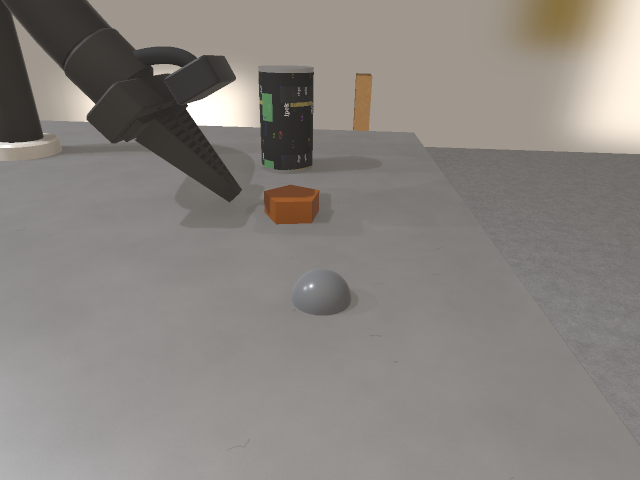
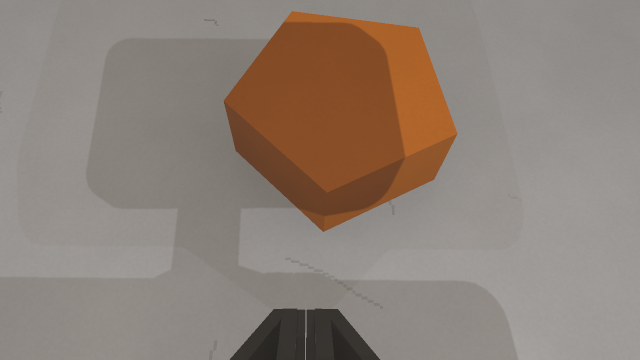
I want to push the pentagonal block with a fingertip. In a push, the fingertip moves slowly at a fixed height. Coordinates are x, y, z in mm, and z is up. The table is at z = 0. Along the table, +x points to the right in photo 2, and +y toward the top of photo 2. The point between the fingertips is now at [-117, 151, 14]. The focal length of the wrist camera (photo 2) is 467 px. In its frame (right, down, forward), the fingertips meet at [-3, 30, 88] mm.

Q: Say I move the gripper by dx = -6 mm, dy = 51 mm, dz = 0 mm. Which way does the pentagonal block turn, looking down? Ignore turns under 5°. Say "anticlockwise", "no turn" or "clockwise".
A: clockwise
